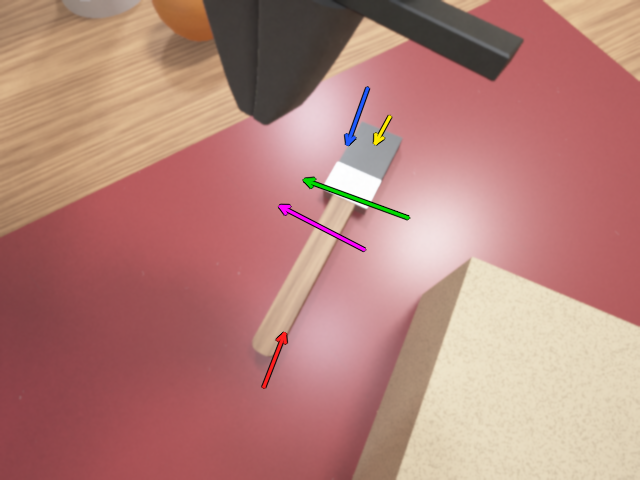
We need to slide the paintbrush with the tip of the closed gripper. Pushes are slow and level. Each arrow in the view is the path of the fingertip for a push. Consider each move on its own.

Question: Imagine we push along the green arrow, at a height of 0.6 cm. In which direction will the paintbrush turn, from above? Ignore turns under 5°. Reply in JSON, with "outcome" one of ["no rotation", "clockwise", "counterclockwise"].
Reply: {"outcome": "counterclockwise"}

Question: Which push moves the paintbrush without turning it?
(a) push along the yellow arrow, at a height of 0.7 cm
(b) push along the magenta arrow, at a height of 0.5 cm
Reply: (a)
